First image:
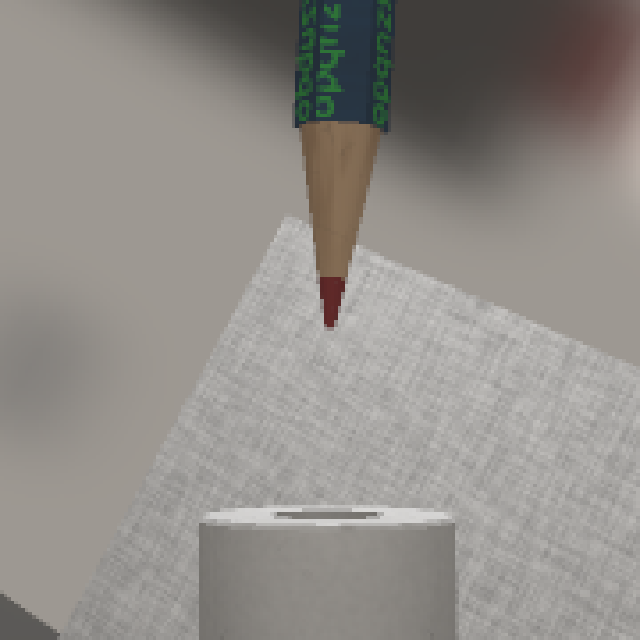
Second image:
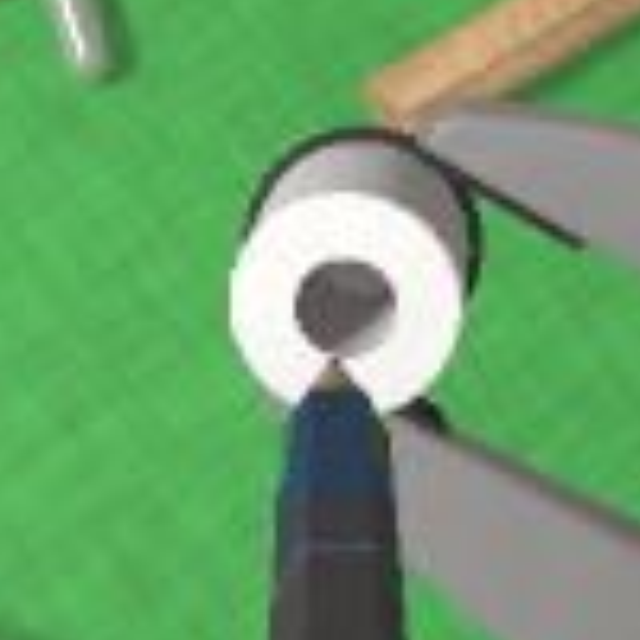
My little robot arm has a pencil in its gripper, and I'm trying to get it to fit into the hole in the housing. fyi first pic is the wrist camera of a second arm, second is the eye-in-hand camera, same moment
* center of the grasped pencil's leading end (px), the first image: (329, 328)
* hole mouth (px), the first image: (327, 514)
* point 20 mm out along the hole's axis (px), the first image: (327, 293)
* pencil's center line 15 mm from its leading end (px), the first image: (338, 165)
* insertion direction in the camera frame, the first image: [0.00, 0.99, -0.12]
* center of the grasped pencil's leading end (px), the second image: (333, 362)
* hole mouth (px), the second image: (345, 308)
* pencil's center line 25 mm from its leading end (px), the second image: (335, 462)
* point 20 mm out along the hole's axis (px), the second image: (327, 375)
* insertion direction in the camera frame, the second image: [0.06, -0.18, 0.98]
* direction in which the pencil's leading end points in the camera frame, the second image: [-0.03, -0.17, 0.98]
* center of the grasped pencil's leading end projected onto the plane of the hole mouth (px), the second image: (348, 307)
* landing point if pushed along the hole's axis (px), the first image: (329, 514)
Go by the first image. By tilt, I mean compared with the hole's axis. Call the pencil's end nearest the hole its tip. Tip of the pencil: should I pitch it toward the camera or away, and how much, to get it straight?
Toward, 4°
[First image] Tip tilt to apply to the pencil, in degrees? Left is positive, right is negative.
-3°
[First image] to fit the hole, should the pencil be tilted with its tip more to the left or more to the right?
right
